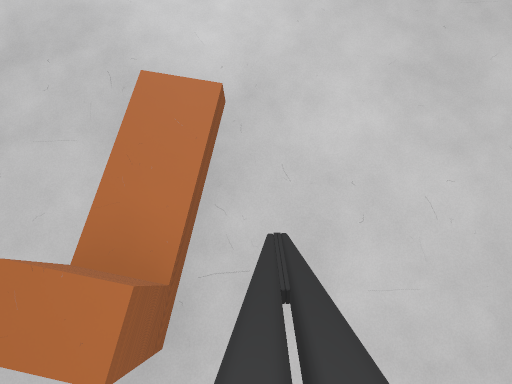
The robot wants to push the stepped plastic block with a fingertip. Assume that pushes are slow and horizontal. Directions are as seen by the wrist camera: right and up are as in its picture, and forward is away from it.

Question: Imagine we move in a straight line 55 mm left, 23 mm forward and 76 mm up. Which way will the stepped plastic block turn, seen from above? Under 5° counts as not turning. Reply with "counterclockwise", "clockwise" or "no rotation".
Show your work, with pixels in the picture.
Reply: The push goes from [276, 238] to [175, 96].
In the picture, it goes mostly up.
The center of mass is at [133, 228]. Projected to the push's height, it's at [137, 230].
The push's line passes right of the center of mass.
Pushing up, right of the center of mass, turns it counterclockwise.
Answer: counterclockwise
